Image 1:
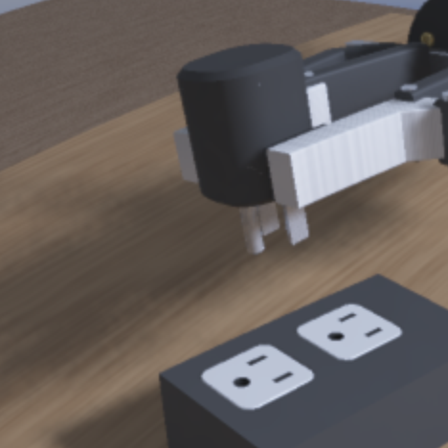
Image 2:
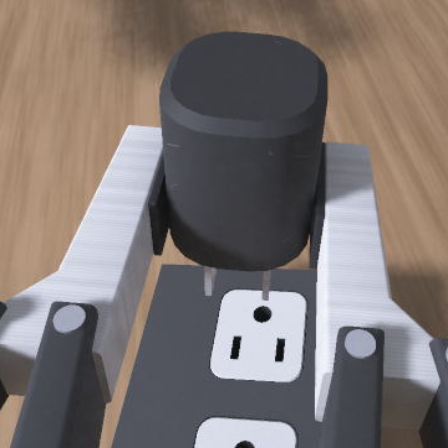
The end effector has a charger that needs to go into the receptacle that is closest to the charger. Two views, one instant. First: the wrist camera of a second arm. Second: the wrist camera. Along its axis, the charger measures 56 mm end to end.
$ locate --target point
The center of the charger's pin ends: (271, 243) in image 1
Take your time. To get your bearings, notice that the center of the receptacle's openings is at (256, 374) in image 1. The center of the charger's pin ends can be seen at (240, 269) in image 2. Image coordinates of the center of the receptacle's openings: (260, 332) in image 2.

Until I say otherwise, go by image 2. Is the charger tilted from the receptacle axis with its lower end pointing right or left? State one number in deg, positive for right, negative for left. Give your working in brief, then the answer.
Lower end at (240, 269)
50 mm back along its center line: (245, 98)
If it were straight, that would be at (209, 109)
The difference has a component of 37.7 px right
At about 5.54 px/mm, that's 37.7 / 5.54 = 6.8 mm
Its top leans asin(6.8 / 50) = 8° that way, so its lower end points left
So: -8
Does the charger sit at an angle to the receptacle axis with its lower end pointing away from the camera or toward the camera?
Toward
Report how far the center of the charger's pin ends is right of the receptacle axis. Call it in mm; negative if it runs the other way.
-2.0
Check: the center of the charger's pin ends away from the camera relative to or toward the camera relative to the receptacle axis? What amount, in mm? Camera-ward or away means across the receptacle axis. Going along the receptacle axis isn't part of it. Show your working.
Image 2: lower end at (240, 269), receptacle at (260, 332)
Image 1: lower end at (271, 243), receptacle at (256, 374)
Let g be the gap along the axis, d the offset away from image 2's camera, and s the offset to the right in image 2
s ≈ -2.0 mm
In image 2 it looks 14.7 mm out along the axis: 0.49 g + 0.87 d + 0.01 s = 14.7
In image 1 it looks 37.8 mm out along the axis: 0.82 g - 0.46 d + 0.34 s = 37.8
Solving: g = 42.9 mm, d = -7.2 mm
So: 7.2 mm toward
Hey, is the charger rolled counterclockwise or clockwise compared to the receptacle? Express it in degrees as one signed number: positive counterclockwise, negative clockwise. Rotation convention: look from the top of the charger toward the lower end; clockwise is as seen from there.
2
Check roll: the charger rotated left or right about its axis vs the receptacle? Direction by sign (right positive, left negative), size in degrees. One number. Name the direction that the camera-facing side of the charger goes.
2
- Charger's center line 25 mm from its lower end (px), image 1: (256, 162)
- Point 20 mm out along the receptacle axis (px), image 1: (254, 319)
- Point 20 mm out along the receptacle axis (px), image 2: (253, 294)
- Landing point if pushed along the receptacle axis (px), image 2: (257, 356)
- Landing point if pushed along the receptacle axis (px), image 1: (275, 365)
